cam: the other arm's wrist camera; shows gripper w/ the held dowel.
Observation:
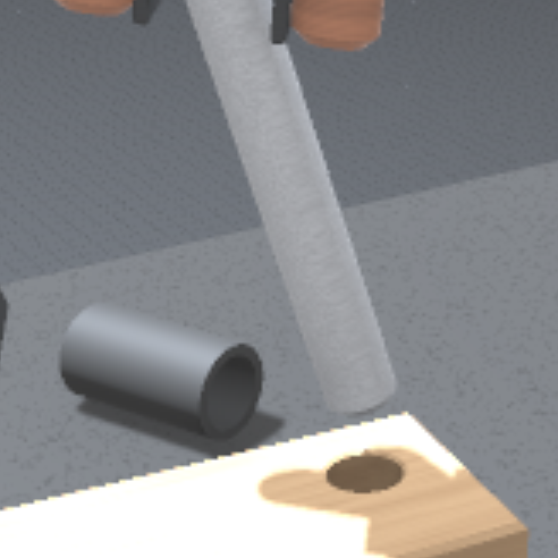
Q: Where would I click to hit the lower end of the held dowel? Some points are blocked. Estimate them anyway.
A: (365, 403)
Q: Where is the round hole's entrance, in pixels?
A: (364, 470)
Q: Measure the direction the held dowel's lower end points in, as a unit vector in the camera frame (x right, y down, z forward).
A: [0.24, 0.87, 0.42]
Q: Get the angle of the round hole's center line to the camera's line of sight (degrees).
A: 60°
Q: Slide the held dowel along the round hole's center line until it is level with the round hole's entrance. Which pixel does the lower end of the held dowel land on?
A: (365, 458)
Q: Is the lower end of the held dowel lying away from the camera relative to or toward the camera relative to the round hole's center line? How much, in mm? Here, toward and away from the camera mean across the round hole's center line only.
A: Away, 3.7 mm
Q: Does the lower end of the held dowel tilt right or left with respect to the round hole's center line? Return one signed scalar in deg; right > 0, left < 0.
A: 16
